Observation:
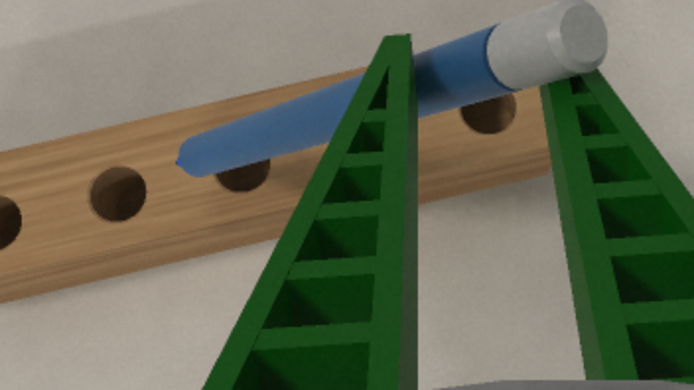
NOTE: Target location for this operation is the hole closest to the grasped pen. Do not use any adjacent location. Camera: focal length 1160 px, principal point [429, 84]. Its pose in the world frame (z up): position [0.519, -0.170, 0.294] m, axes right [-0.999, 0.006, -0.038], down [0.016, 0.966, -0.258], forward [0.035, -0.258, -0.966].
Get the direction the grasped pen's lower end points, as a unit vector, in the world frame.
[0.54, -0.07, -0.84]
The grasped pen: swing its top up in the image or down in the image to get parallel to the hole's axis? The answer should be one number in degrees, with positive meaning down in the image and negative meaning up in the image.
-4
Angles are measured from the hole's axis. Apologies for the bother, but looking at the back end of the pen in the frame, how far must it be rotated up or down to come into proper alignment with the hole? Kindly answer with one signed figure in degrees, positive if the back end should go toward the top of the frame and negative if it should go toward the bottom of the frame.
+4°
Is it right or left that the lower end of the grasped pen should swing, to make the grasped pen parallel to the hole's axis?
Right
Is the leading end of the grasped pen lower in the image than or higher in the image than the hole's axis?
Lower
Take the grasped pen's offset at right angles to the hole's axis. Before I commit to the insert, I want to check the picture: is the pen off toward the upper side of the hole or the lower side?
It's off toward the lower side in the picture.
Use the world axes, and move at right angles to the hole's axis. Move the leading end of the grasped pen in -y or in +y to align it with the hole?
-y
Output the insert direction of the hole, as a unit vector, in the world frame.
[0.00, 0.00, -1.00]
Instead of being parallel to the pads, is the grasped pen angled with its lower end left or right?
Left
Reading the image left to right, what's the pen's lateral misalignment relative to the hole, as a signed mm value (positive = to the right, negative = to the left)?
-9.1 mm
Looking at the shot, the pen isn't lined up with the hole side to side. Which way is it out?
Left
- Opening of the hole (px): [241, 164]
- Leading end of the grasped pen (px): [177, 162]
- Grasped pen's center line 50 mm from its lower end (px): [271, 133]
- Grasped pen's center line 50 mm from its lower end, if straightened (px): [102, 105]
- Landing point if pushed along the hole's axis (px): [201, 181]
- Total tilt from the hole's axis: 33°
